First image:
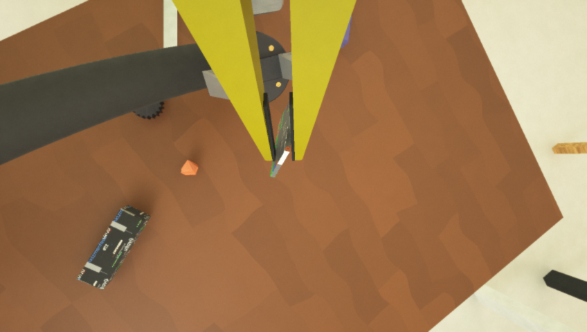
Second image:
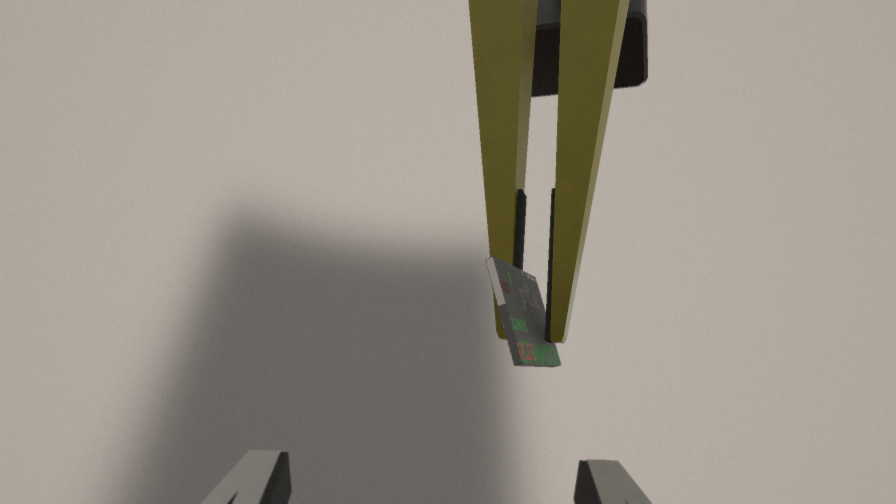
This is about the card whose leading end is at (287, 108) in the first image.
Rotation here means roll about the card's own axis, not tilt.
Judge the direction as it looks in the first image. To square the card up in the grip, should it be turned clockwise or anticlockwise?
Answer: anticlockwise
